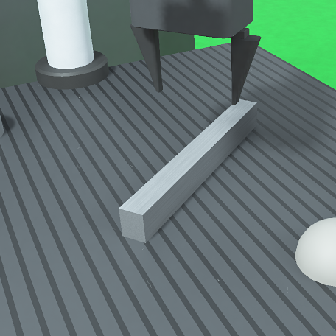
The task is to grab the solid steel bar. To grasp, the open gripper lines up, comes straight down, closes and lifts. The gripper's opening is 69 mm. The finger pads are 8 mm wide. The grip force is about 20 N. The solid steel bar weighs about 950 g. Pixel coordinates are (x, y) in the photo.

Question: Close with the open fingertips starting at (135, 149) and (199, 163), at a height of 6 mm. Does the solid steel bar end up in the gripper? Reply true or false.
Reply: false
